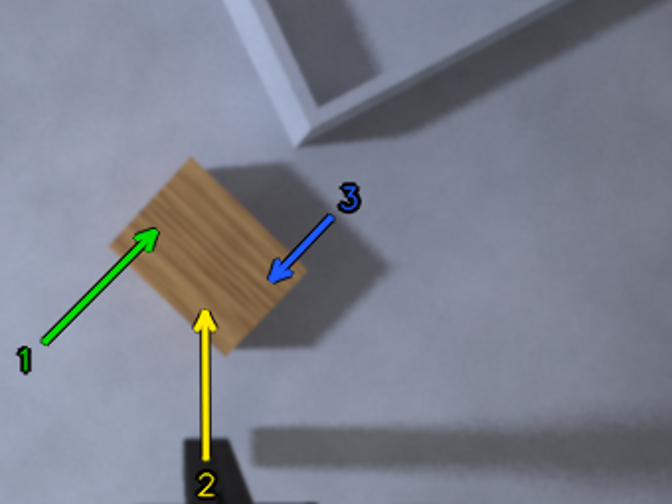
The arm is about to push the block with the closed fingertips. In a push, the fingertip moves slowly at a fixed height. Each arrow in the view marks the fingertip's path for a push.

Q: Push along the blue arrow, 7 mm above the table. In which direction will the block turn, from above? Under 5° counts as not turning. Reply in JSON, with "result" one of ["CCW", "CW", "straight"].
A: {"result": "CW"}
